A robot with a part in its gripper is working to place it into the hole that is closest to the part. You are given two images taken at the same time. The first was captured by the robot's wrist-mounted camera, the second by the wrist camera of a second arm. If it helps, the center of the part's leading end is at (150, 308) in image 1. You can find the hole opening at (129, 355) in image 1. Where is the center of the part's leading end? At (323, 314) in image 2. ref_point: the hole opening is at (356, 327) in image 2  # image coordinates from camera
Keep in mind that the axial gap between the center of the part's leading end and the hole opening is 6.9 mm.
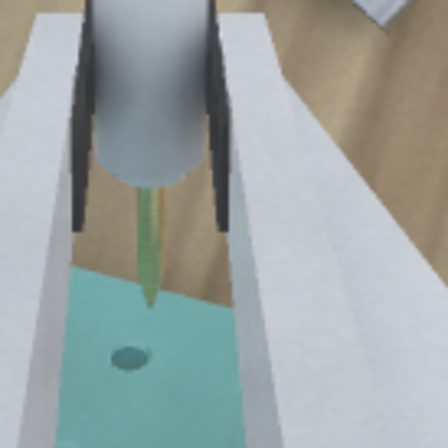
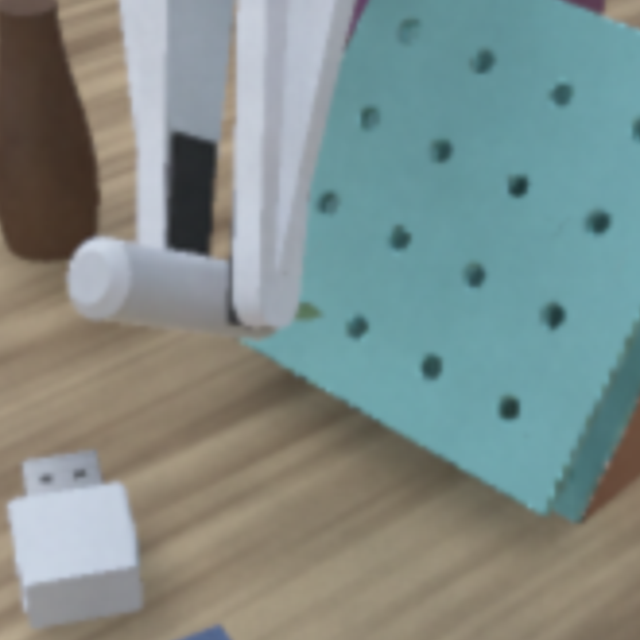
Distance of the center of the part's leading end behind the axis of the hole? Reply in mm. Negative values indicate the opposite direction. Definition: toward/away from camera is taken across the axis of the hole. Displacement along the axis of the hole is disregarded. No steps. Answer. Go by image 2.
2.5
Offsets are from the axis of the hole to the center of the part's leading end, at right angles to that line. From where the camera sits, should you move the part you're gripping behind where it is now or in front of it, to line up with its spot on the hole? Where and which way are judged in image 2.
In front
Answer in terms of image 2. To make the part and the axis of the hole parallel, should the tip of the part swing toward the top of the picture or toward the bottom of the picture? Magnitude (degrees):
5.3° down
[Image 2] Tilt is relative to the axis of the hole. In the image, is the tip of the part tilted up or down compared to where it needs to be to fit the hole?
up
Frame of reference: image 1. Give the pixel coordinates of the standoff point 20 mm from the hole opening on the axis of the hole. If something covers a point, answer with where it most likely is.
(127, 199)
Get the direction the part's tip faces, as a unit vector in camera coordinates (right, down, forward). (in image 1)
[0.00, 0.97, 0.26]
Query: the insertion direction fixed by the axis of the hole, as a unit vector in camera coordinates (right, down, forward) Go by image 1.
[0.01, 0.94, 0.35]
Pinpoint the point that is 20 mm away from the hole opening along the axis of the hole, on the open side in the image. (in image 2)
(289, 304)
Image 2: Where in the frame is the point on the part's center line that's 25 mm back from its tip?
(232, 299)
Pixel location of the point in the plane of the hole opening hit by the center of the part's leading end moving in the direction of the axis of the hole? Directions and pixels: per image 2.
(345, 322)
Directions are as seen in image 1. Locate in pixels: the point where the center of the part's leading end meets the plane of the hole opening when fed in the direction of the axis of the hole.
(150, 360)
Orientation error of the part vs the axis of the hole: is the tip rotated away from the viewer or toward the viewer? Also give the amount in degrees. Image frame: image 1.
5.4° toward
